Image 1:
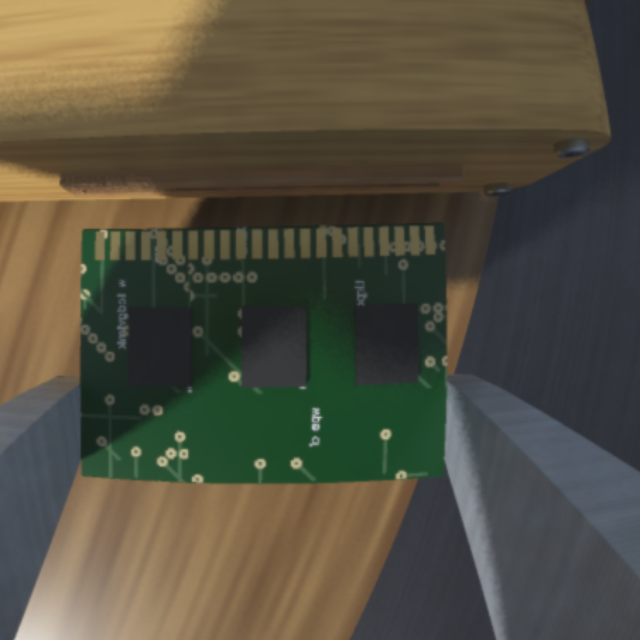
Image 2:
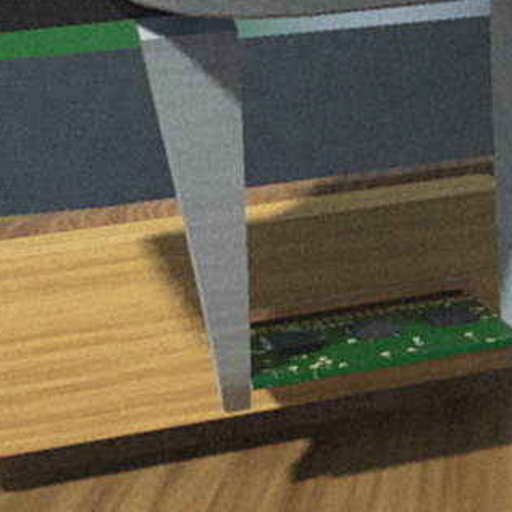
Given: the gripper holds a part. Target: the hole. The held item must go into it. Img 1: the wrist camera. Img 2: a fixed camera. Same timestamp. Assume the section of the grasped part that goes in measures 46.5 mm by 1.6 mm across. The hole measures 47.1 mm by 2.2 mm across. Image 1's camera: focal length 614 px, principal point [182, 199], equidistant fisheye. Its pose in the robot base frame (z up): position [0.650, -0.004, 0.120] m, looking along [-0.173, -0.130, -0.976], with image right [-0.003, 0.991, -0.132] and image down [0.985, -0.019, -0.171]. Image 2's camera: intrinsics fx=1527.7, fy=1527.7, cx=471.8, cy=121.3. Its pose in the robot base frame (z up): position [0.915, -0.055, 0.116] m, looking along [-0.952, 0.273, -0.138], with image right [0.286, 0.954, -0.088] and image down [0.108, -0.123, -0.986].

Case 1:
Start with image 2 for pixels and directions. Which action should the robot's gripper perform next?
It's lined up and straight, so push it straight in.
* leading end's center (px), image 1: [262, 227]
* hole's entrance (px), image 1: [262, 188]
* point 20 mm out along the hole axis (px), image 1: [263, 346]
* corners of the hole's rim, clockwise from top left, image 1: [80, 190], [443, 183], [438, 186], [85, 193]
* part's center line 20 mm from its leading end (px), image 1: [263, 386]
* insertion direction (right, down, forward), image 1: [0.00, -0.98, 0.17]
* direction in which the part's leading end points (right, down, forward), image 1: [0.00, -0.99, 0.17]
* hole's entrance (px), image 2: [344, 312]
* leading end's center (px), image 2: [350, 317]
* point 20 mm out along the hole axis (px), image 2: [368, 337]
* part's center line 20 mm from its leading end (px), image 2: [374, 344]
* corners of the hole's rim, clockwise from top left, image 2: [220, 326], [462, 287], [463, 298], [221, 337]
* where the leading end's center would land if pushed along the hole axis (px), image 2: [344, 311]
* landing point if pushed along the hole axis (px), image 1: [262, 187]
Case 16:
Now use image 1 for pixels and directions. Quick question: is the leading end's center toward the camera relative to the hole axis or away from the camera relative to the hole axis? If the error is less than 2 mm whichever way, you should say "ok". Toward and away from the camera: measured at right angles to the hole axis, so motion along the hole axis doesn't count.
ok
